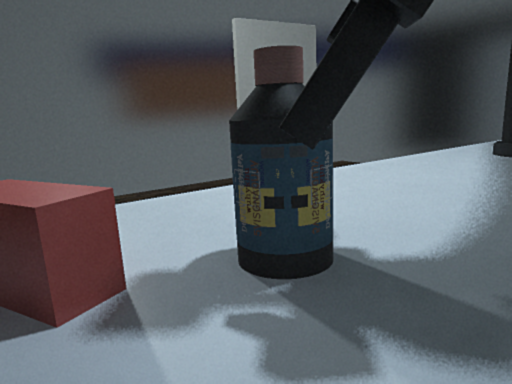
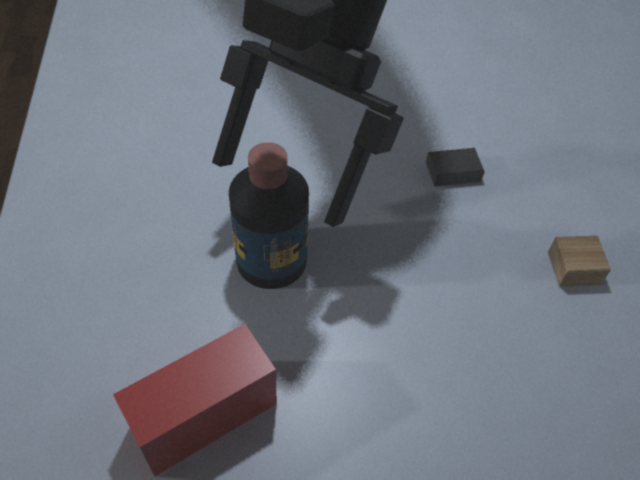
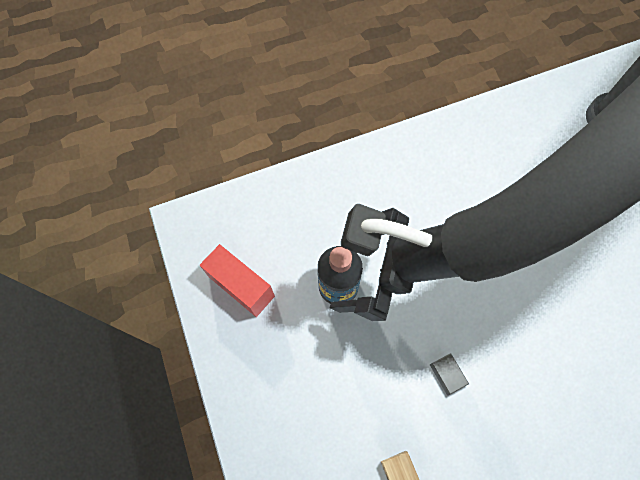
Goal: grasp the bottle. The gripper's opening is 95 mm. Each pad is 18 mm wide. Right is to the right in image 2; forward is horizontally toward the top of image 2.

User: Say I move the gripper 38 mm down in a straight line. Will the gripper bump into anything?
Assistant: No
